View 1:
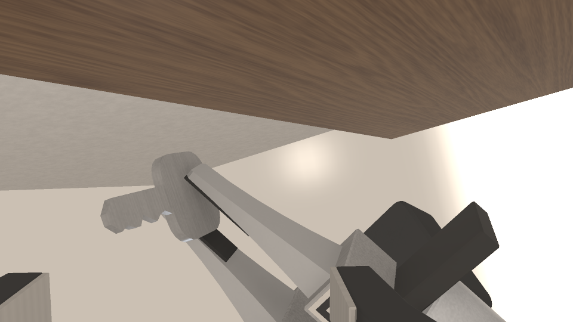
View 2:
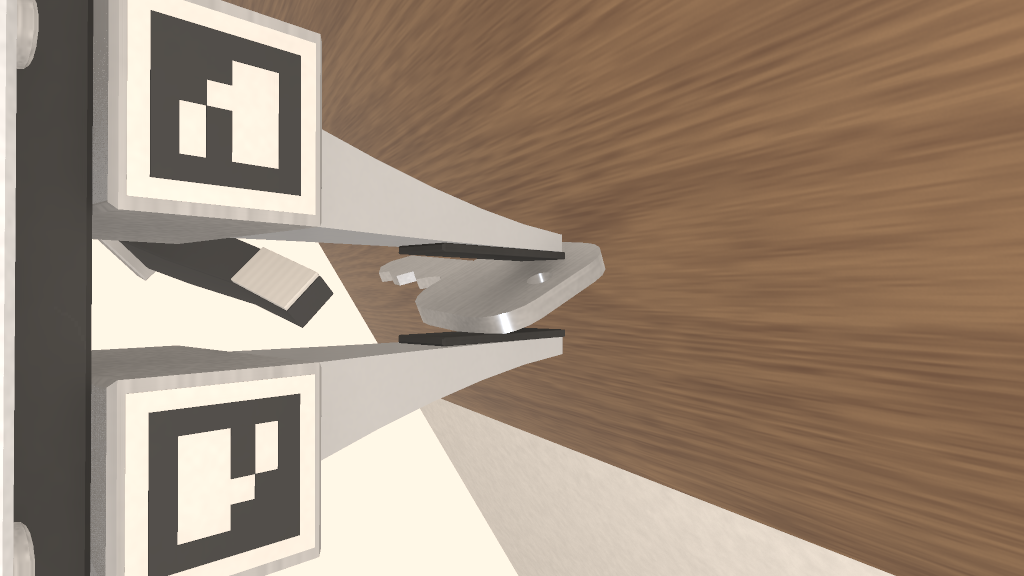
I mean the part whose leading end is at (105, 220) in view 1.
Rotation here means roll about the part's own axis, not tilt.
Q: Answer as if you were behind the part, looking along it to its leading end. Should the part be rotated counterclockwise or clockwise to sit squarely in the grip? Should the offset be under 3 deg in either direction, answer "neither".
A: Clockwise
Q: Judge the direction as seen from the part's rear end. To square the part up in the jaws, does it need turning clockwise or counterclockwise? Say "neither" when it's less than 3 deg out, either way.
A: Clockwise
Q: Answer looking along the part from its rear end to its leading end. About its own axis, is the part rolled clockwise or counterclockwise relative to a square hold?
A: Counterclockwise
